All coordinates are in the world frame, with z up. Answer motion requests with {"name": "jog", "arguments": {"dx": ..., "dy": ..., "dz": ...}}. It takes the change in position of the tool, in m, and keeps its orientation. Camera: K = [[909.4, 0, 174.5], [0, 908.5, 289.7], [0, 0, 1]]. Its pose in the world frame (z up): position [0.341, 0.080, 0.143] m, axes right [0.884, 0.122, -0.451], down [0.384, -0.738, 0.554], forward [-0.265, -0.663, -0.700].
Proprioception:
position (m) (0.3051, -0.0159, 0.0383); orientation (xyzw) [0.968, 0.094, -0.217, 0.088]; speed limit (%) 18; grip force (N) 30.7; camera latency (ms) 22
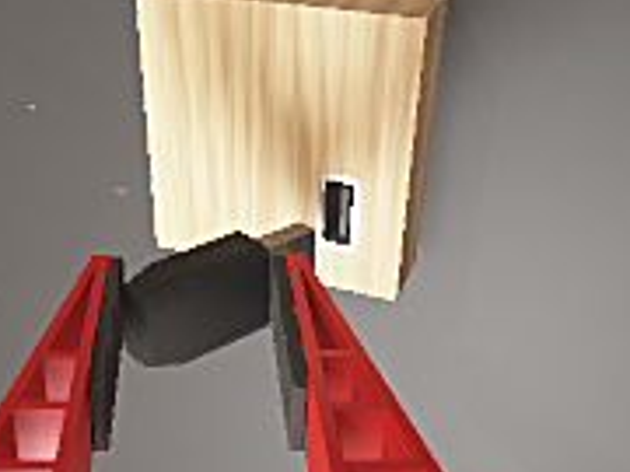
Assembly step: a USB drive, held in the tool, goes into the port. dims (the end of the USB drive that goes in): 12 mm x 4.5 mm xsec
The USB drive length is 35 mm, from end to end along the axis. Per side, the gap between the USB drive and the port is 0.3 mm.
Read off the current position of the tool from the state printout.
(0.3051, -0.0159, 0.0383)

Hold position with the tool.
{"name": "jog", "arguments": {"dx": 0.0000, "dy": 0.0000, "dz": 0.0000}}

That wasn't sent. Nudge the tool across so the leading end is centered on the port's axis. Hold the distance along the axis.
{"name": "jog", "arguments": {"dx": 0.0017, "dy": 0.0053, "dz": 0.0000}}
